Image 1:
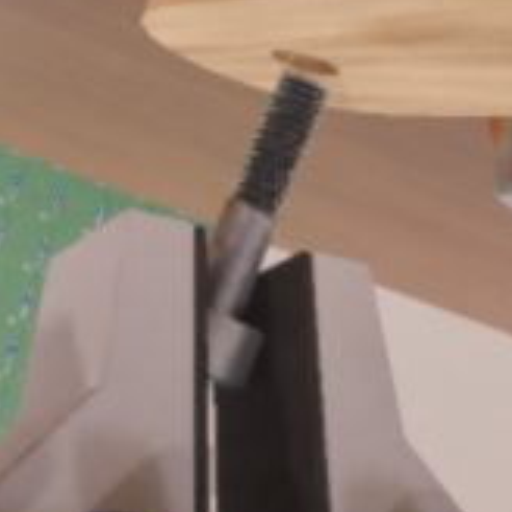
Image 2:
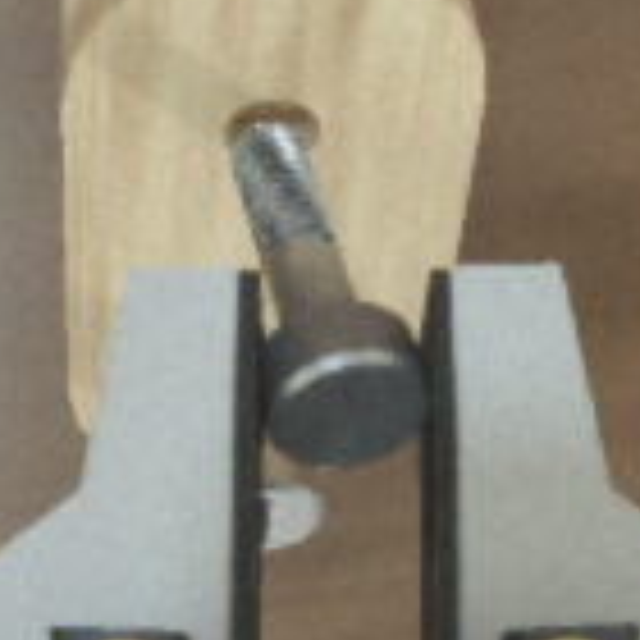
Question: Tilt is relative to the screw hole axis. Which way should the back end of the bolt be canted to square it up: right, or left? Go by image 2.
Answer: It should be canted left.
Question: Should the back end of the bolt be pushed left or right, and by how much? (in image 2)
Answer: Left, 7°
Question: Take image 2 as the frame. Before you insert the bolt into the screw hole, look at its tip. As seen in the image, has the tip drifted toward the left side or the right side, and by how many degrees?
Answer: The left side, 7 degrees
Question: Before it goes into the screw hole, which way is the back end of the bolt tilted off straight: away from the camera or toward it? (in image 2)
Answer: The back end is tilted 8° toward the camera.
